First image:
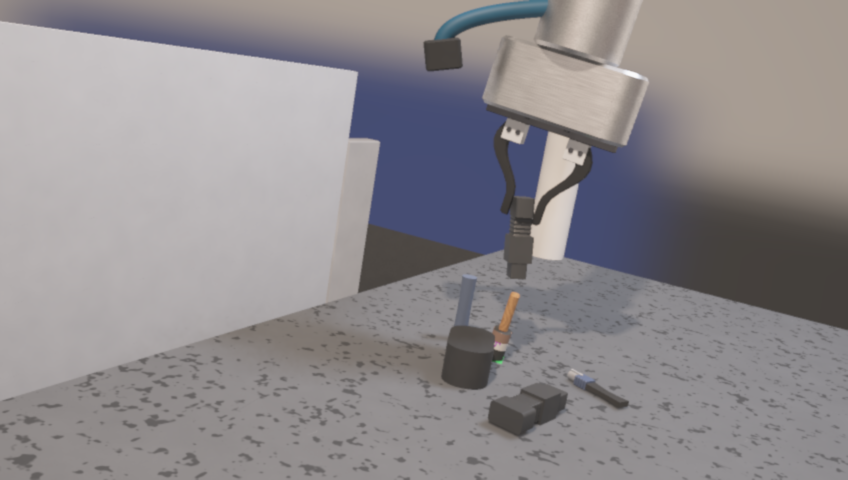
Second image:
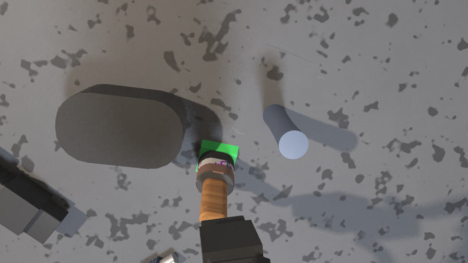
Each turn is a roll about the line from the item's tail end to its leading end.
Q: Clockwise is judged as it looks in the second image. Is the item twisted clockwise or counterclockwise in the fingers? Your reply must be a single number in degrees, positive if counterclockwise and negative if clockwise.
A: 28
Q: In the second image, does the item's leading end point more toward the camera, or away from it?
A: away
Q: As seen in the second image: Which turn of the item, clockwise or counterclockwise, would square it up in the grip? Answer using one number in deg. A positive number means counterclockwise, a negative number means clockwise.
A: -28
